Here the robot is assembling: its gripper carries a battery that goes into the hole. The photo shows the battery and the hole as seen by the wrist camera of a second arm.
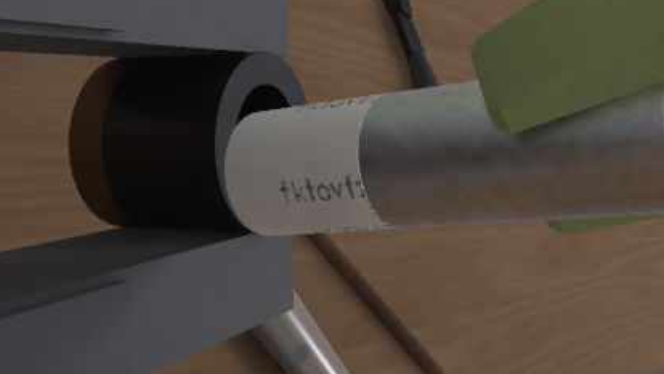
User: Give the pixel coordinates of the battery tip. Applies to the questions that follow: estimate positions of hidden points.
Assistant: [263, 173]
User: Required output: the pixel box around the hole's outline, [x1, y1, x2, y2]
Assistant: [234, 84, 296, 200]
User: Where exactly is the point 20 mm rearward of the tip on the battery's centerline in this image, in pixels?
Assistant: [409, 159]
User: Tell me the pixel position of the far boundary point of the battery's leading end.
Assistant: [301, 172]
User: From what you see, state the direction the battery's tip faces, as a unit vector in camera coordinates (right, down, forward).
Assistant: [-0.82, 0.12, 0.57]
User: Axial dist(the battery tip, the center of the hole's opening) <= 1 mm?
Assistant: No
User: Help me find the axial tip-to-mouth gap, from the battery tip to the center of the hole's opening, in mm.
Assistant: 11
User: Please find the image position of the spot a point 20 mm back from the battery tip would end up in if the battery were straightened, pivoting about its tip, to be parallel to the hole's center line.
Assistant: [422, 176]
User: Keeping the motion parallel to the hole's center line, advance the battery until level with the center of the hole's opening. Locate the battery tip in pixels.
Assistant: [188, 172]
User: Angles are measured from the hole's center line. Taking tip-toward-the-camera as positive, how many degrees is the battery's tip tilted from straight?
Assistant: -8 degrees
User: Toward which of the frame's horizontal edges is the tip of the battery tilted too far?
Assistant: Toward the bottom edge
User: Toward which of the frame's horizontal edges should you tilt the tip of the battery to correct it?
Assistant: Toward the top edge
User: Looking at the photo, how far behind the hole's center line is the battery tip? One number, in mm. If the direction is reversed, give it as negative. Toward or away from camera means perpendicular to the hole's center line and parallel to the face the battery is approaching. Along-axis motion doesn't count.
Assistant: -18
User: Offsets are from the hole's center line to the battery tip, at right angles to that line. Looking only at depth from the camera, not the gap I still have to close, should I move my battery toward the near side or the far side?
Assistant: Toward the far side.
